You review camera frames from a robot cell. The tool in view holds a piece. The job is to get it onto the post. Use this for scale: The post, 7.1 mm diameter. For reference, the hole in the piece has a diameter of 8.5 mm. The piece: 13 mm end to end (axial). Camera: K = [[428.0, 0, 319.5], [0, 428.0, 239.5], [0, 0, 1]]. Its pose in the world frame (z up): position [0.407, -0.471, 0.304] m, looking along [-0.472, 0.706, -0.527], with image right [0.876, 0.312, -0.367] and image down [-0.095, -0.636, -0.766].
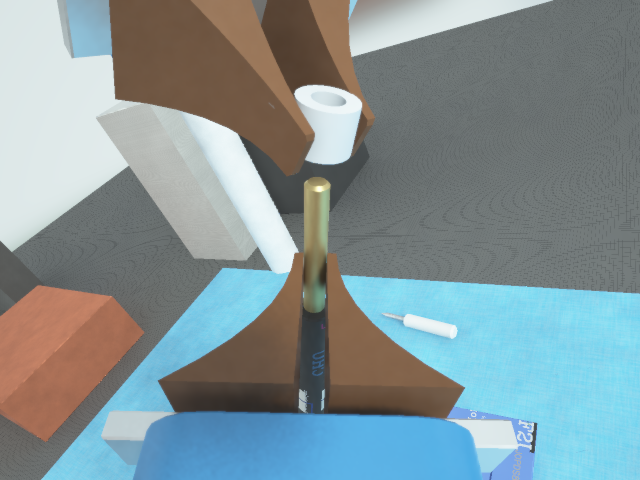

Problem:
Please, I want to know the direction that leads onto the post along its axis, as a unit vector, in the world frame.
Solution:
[-0.39, -0.09, -0.92]

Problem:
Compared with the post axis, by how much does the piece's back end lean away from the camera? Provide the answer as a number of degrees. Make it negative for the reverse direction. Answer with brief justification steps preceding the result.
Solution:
If it were straight, the piece would be seen about 65° from end-on
It's seen about 63° from end-on
Its back end leans 65 - 63 = 2° toward the camera, so its leading end points away from the camera
So: -2

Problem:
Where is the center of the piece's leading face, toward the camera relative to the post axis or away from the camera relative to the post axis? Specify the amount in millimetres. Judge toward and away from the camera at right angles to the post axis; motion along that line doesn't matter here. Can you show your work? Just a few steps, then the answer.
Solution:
Leading end at (319, 148), post at (317, 181)
Gap along the axis ≈ 9.8 mm
Pushed straight on, it lands at (318, 182)
Its miss has a component of 0.8 px toward the camera
Scale that way ≈ 1.86 px/mm
Offset = 0.8 / 1.86 = 0.4 mm
So: 0.4 mm toward

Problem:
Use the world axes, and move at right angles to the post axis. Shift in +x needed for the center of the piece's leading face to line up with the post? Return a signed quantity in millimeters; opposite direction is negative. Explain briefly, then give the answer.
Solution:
Move right ≈ -0.4 mm, along [0.87, 0.30, -0.39]
Move away from the camera ≈ 0.4 mm, along [-0.31, 0.95, 0.04]
x: -0.4 × 0.87 + 0.4 × -0.31 = -0.5 mm
So: -0.5

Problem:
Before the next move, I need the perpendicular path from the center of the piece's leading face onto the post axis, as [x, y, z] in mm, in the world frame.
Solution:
[-0.5, 0.3, 0.2]

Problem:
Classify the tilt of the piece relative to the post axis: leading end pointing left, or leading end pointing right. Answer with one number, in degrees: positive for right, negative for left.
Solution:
-8

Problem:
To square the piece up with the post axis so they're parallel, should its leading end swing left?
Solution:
No

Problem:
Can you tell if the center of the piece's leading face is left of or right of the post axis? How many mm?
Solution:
0.4 mm right

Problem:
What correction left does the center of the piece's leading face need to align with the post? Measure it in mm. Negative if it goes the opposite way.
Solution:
0.4

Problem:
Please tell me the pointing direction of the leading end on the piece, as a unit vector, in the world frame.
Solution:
[-0.51, -0.09, -0.85]
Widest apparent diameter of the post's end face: 19 px
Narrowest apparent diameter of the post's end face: 10 px
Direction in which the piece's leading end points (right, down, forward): [-0.16, 0.76, 0.63]
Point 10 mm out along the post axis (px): (318, 147)
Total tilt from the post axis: 8 deg
